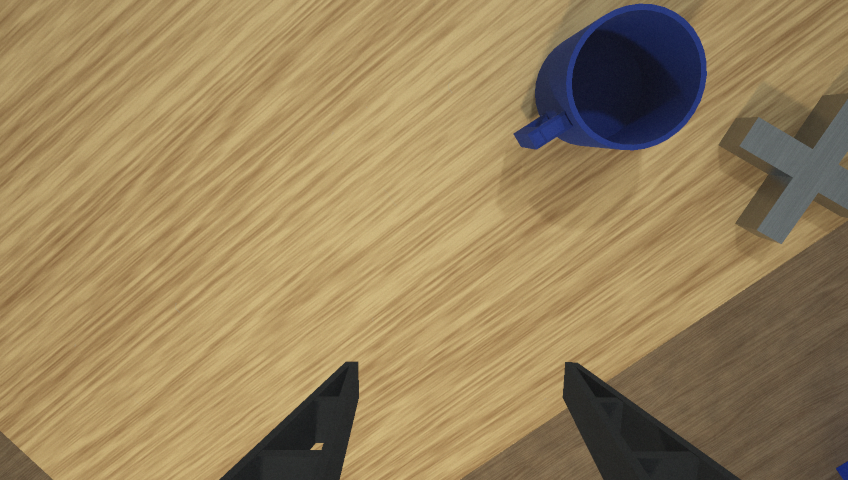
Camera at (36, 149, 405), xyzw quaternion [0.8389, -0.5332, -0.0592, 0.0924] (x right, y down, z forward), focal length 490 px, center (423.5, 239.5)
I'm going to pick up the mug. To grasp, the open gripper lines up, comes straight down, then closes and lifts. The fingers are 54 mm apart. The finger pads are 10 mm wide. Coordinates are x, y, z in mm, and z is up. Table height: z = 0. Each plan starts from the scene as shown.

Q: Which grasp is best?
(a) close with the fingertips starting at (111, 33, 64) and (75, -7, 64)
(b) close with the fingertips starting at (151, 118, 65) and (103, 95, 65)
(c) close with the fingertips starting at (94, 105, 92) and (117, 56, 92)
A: (a)

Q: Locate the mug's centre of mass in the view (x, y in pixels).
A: (599, 91)

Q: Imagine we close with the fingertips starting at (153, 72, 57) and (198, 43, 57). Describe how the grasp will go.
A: A finger hits the mug on the way in.

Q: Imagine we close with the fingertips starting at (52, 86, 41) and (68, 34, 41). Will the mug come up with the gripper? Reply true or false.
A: false

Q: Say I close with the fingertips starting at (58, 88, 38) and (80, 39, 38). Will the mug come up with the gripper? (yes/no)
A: no
